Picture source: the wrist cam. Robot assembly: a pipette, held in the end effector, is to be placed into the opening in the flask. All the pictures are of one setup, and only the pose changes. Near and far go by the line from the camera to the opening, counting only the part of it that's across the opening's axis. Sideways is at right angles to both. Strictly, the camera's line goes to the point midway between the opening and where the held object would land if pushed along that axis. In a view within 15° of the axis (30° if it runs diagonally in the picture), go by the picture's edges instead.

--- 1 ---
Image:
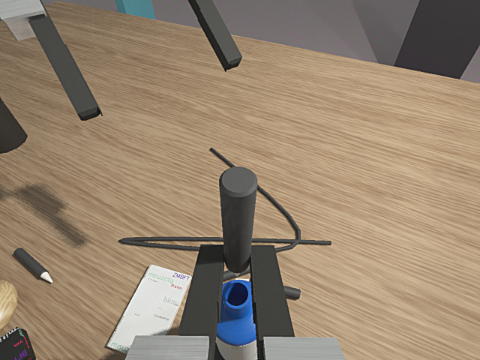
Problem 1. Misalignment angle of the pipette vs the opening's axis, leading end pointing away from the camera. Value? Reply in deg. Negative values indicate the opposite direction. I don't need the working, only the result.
4
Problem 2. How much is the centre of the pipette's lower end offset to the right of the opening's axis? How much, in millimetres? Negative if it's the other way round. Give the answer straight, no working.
1.2
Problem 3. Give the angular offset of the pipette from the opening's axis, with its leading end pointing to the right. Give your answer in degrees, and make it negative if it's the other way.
-2
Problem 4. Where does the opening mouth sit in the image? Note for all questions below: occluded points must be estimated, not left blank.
[236, 293]
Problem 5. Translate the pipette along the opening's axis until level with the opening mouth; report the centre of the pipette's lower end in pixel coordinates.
[237, 281]

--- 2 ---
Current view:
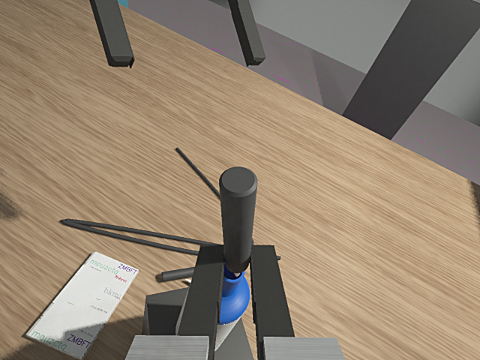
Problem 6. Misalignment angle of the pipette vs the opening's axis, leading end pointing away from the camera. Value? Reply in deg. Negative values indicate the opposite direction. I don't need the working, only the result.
14
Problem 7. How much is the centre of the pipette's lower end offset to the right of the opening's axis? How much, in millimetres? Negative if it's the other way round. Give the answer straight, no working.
4.1
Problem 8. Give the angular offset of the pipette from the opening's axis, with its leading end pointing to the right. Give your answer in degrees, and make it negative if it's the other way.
10
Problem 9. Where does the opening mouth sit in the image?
[231, 268]
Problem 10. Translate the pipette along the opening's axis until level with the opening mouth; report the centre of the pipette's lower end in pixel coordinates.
[235, 277]

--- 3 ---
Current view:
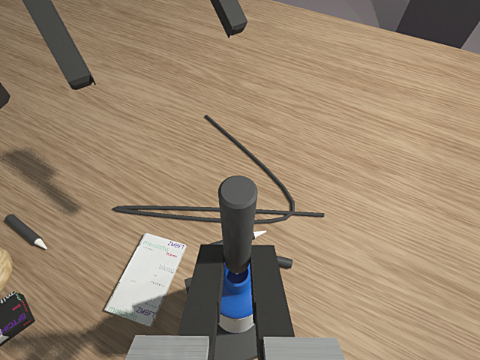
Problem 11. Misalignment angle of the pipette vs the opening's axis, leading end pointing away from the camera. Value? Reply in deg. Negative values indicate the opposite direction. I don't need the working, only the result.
0
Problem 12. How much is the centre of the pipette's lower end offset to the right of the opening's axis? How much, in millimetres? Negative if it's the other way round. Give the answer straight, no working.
0.1
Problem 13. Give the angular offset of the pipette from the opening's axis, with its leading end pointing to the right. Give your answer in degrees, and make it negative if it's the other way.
0
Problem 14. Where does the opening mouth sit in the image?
[236, 271]
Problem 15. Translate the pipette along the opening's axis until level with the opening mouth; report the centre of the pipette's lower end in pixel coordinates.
[237, 273]

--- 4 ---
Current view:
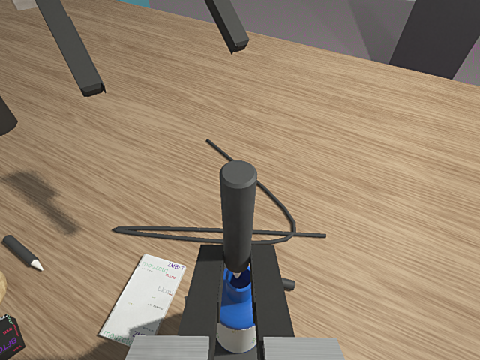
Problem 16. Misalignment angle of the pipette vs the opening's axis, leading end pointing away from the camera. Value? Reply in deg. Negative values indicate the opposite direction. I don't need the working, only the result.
0
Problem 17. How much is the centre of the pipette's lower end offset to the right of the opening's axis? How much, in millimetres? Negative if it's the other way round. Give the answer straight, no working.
-1.7
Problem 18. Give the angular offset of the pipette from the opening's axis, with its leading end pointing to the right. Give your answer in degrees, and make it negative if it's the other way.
0
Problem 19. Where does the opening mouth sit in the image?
[239, 276]
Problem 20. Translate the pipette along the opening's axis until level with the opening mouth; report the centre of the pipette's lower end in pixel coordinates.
[236, 277]

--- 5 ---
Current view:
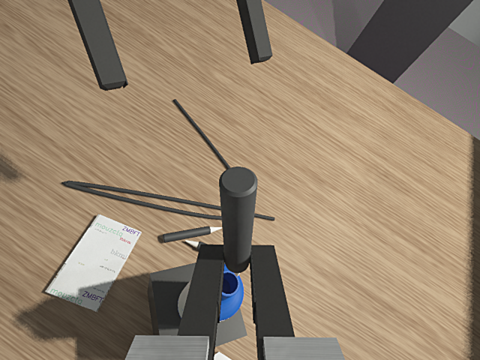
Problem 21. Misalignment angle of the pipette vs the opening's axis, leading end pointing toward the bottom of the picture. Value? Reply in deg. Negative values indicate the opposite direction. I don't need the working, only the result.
8
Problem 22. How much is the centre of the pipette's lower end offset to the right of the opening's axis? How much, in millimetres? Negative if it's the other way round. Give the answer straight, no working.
-1.9
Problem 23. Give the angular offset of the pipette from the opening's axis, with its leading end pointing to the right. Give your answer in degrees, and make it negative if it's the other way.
16
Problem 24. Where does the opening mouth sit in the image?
[228, 283]
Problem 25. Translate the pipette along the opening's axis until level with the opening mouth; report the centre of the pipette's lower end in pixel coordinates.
[225, 283]

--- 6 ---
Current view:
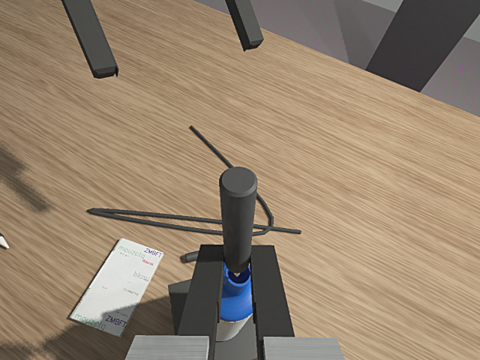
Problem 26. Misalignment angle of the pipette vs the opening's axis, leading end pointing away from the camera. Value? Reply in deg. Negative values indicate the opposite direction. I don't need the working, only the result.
3
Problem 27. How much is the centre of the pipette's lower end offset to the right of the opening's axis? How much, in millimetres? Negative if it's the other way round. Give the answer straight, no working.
-0.5
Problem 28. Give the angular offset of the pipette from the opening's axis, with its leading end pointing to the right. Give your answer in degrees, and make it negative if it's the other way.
8
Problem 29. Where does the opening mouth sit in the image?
[238, 272]
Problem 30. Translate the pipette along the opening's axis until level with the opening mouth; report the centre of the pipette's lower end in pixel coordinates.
[235, 278]

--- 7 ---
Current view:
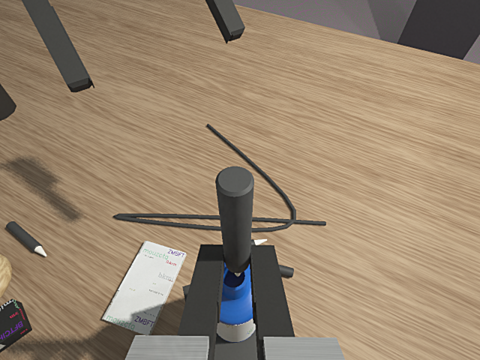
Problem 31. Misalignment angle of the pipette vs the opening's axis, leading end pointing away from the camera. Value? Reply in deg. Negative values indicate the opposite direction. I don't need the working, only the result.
-1
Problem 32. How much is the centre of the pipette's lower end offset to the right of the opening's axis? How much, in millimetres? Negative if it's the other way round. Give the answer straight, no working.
2.5
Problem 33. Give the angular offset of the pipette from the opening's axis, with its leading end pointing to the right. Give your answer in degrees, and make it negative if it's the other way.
1
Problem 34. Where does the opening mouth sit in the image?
[233, 275]
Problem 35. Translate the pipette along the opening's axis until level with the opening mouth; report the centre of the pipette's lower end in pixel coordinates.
[237, 275]
